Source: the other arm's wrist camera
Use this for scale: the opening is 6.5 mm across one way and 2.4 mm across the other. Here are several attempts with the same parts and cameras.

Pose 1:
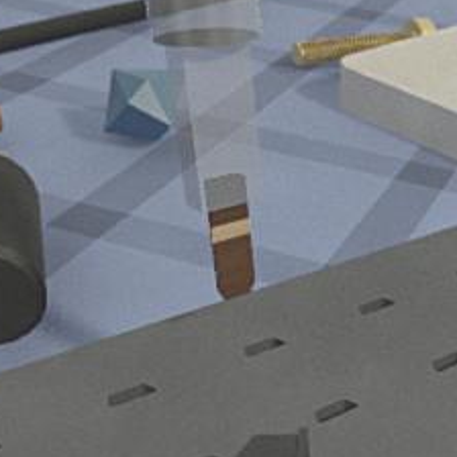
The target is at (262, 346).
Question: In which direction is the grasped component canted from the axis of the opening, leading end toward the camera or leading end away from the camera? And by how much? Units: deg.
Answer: toward, 8 degrees
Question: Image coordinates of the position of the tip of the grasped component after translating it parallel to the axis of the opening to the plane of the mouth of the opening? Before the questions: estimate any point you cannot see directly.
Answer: (236, 341)

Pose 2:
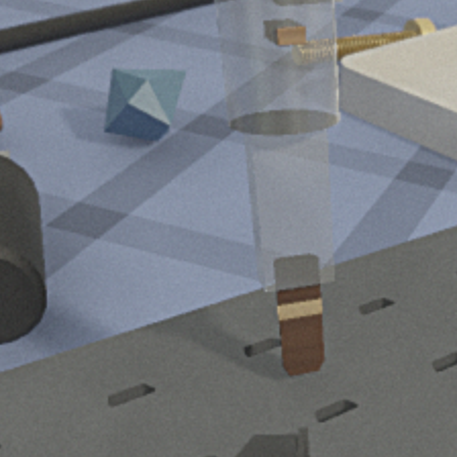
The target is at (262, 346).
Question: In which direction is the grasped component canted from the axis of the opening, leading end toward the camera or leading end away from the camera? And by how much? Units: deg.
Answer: toward, 8 degrees
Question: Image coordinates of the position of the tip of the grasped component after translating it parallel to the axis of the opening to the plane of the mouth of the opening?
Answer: (303, 381)
